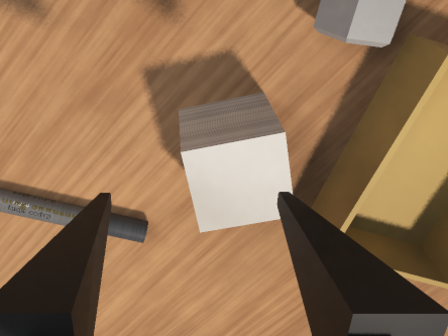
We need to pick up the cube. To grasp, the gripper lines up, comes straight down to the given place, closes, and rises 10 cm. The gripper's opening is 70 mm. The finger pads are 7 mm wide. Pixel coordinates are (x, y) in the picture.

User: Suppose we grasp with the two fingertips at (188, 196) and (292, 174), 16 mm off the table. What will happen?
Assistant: It's held firmly, and lifts cleanly.
